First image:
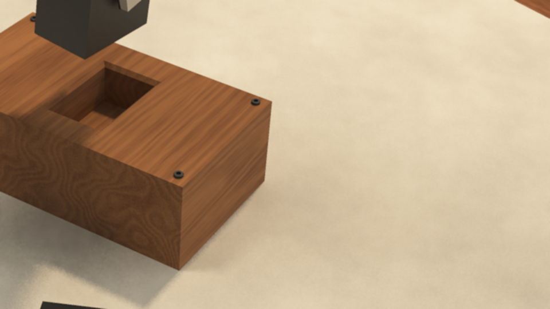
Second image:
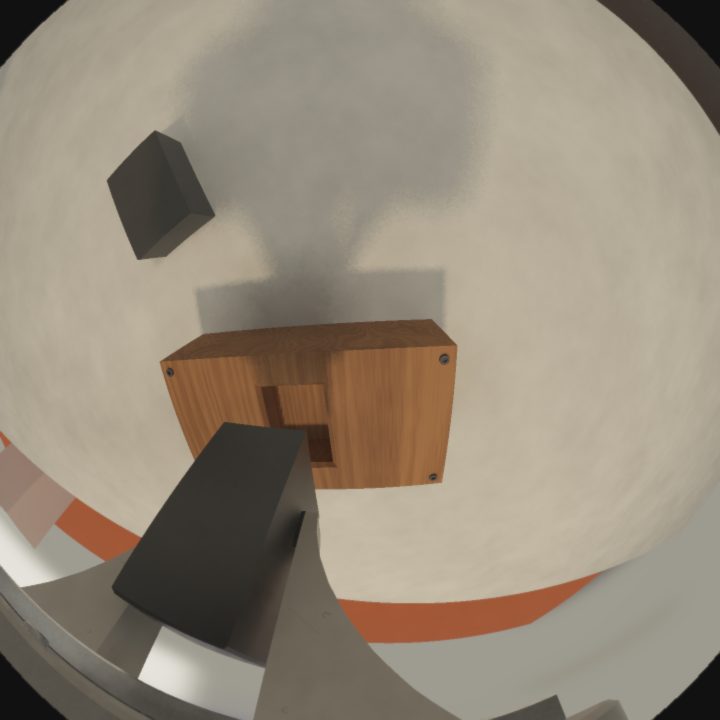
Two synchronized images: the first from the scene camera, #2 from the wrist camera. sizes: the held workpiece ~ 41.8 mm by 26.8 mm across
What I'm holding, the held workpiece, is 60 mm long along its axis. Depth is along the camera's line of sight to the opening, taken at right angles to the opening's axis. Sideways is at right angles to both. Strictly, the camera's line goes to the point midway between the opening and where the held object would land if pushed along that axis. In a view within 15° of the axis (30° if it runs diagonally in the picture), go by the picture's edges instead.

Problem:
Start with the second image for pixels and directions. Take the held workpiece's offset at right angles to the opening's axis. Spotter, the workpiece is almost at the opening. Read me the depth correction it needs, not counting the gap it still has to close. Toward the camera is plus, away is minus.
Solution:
-6.4 mm
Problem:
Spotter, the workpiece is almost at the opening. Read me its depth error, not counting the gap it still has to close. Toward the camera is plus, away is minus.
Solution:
+6.4 mm
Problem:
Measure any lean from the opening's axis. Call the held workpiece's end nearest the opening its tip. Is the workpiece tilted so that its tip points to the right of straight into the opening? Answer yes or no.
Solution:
yes
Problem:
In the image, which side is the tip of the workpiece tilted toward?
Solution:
Right
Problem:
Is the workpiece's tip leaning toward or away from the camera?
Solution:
It's leaning toward the camera.
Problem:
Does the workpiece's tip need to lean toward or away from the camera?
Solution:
It needs to lean away from the camera.
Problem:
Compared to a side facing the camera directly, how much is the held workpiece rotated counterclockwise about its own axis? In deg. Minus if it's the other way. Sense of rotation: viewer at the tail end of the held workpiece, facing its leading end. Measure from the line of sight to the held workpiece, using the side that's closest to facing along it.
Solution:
25.7
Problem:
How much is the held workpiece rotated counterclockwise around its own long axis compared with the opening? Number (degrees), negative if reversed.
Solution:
-3.1
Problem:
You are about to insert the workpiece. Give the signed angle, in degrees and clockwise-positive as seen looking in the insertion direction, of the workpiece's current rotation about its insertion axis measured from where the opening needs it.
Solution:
+3.1°
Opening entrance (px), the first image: (102, 94)
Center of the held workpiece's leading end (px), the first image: (91, 29)
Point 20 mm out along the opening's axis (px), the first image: (102, 56)
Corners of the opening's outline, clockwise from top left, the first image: (47, 106), (104, 63), (155, 82), (100, 127)
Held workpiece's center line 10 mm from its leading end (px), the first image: (93, 9)
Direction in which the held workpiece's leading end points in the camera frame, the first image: [-0.18, 0.79, 0.59]
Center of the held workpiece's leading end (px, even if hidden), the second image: (275, 473)
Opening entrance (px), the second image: (297, 429)
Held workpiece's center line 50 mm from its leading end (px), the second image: (219, 611)
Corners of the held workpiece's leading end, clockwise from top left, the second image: (228, 422), (304, 431), (317, 513), (255, 503)
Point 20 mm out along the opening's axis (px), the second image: (288, 458)
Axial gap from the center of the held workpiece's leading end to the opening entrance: 36.5 mm
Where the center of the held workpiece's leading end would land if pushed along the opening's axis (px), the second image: (295, 416)
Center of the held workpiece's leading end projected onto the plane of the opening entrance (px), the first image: (92, 101)
